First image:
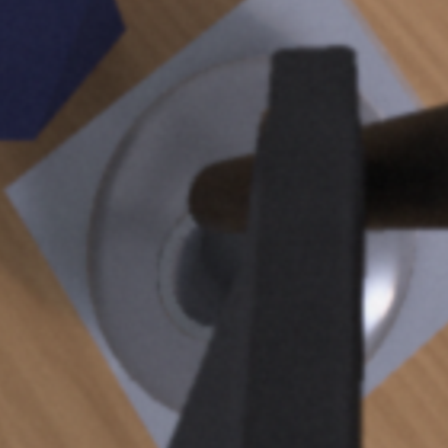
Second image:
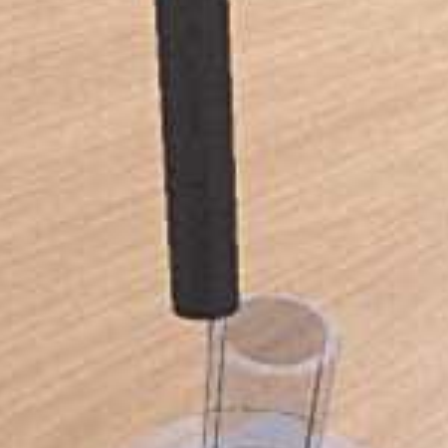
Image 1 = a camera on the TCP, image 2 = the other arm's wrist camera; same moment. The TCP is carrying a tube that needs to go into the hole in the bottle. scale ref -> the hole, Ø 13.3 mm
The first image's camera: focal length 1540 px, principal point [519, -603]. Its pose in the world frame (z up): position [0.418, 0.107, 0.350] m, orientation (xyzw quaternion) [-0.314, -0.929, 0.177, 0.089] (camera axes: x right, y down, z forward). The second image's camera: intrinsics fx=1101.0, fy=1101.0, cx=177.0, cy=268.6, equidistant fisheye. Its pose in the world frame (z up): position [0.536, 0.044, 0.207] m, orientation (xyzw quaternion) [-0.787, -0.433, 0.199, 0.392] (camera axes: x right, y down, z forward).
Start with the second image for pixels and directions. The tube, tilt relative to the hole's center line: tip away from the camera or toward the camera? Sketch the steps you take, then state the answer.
If it were straight, the tube would be seen about 50° from end-on
It's seen about 66° from end-on
Its tail end leans 66 - 50 = 16° away from the camera, so its tip points toward the camera
So: Toward
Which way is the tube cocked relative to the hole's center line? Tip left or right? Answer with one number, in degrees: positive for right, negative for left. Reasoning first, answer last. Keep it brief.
Tip at [205, 307]
30 mm back along its center line: [194, 68]
If it were straight, that would be at [217, 94]
The difference has a component of 27.5 px left
At about 8.94 px/mm, that's 27.5 / 8.94 = 3.1 mm
Its tail end leans asin(3.1 / 30) = 6° that way, so its tip points right
So: +6
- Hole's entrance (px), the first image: [221, 270]
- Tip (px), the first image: [220, 197]
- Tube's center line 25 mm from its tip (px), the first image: [254, 192]
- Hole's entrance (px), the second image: [274, 330]
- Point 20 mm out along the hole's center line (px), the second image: [288, 199]
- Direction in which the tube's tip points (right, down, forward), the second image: [0.05, 0.93, 0.37]
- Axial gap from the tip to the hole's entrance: 3.3 mm
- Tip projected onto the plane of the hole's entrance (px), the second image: [204, 326]
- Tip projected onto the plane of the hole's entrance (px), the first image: [223, 194]
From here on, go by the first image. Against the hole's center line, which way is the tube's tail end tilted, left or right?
Right
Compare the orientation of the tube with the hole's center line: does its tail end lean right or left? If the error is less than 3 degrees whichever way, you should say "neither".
Right
